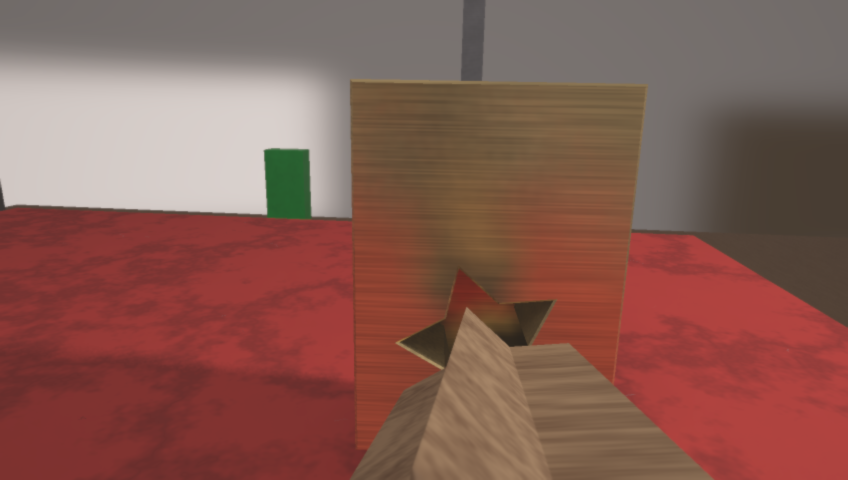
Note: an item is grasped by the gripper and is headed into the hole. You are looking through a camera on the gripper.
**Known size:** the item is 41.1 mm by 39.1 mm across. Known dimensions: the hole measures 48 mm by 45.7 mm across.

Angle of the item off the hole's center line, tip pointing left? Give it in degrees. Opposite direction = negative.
-1
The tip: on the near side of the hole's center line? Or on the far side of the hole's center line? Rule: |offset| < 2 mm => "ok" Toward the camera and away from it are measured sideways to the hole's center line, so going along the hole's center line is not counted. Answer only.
Near side
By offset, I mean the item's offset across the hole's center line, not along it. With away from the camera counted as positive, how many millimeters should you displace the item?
3 mm
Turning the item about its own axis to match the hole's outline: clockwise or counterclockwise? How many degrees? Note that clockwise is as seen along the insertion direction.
1° clockwise
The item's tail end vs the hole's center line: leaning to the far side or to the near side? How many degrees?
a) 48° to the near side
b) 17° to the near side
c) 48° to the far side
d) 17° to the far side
b
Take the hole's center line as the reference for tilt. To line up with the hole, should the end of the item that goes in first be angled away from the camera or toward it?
toward
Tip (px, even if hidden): (493,393)
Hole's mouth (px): (482,345)
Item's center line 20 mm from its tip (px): (495,417)
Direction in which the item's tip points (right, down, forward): [0.11, 0.04, 0.99]
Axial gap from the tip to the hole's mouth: 33 mm
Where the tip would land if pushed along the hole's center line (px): (483,335)
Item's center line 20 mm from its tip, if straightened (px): (502,443)
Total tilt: 17°
